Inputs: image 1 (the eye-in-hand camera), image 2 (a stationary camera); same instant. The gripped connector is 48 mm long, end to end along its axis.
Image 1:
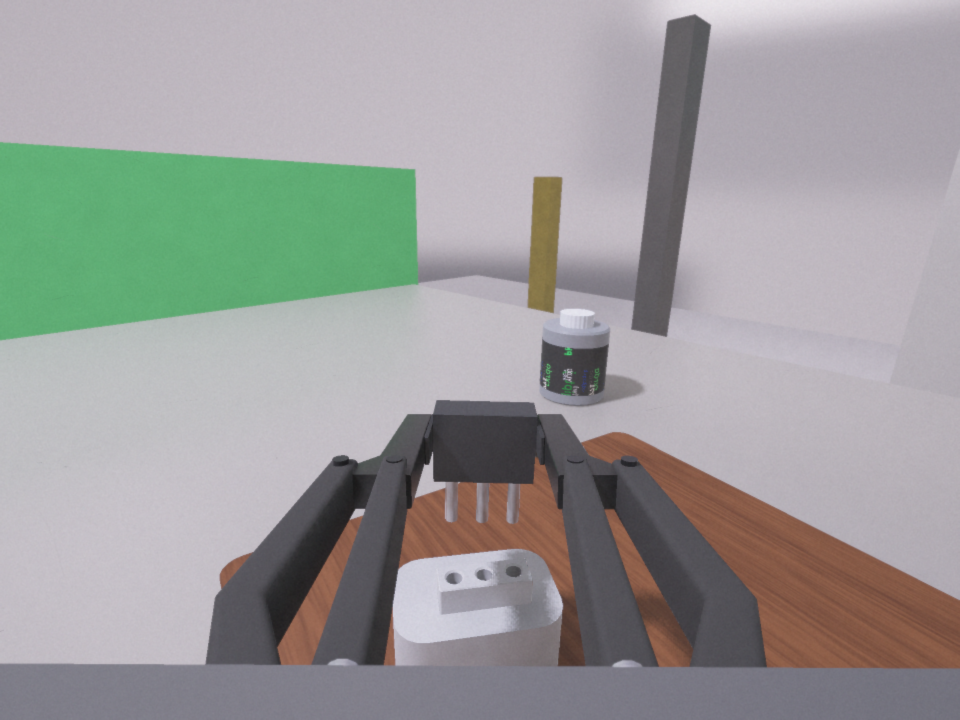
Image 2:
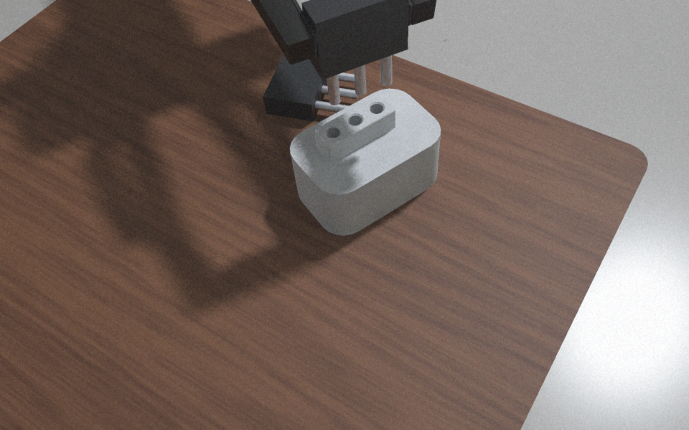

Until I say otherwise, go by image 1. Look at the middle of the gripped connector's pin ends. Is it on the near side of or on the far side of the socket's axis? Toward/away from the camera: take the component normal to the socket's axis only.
Far side
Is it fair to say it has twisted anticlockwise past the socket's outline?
No
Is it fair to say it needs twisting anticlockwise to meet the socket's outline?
Yes
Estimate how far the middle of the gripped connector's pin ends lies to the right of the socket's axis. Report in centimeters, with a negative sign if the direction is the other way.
-0.1
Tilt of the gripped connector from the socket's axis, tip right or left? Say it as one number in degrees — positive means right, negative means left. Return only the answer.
0
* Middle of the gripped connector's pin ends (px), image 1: (482, 519)
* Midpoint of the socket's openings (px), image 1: (484, 573)
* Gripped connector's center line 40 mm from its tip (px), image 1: (484, 427)
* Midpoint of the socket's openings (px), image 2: (355, 119)
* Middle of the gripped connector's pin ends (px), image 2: (360, 91)
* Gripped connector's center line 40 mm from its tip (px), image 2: (356, 14)
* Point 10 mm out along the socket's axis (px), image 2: (353, 103)
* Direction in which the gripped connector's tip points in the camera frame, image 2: [0.06, 0.57, 0.82]
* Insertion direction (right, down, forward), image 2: [0.05, 0.58, 0.81]
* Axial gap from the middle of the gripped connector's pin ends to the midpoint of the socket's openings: 2.1 cm
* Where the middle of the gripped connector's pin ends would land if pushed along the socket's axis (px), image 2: (362, 126)
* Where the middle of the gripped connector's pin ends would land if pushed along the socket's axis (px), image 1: (481, 563)
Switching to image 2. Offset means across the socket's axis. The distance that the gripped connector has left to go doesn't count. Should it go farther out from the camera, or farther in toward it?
Farther out from the camera, 5 mm.
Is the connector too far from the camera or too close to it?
Too close to the camera, by 5 mm.
